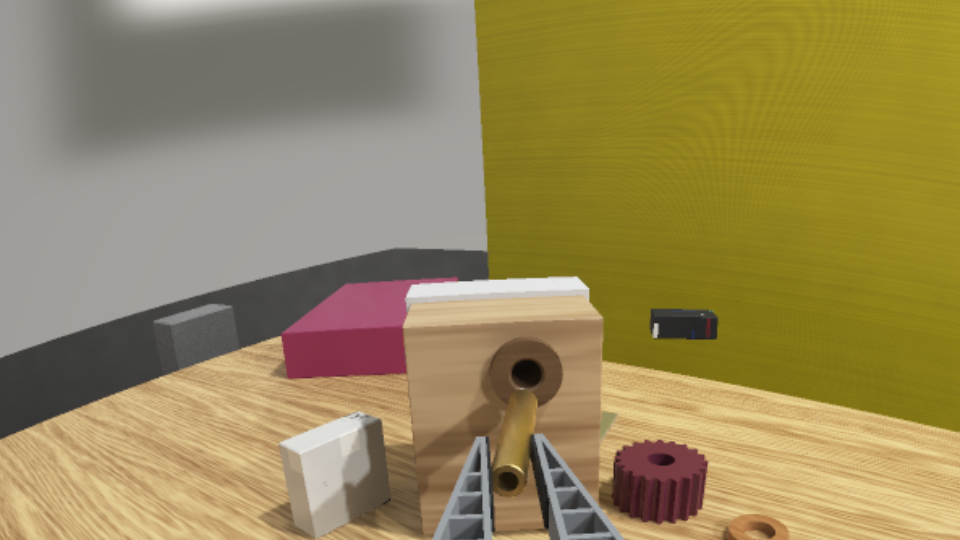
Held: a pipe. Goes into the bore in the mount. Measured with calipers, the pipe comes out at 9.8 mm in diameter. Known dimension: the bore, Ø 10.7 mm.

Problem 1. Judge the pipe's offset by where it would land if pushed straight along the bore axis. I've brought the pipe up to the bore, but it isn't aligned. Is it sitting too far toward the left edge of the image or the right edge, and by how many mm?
The left edge, 3.5 mm
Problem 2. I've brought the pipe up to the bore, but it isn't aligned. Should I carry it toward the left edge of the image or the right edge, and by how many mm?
The right edge, 3.5 mm
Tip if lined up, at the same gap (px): (529, 383)
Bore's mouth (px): (526, 375)
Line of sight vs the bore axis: 19 deg
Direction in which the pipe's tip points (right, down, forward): [0.14, -0.41, 0.90]
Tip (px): (523, 403)
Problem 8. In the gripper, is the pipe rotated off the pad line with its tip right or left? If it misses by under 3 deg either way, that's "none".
Right
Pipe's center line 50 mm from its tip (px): (509, 473)
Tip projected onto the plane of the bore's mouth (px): (520, 393)
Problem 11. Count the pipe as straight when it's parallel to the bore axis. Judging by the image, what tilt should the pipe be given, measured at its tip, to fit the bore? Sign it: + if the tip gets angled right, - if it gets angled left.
-9°
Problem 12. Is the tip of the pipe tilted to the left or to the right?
The tip is tilted to the right.
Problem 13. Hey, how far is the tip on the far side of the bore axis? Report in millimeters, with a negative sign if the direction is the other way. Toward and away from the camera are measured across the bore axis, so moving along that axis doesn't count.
6.1
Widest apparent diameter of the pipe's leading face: 29 px
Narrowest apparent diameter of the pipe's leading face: 27 px
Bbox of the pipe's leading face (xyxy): [508, 389, 537, 416]
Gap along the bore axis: 9.0 mm
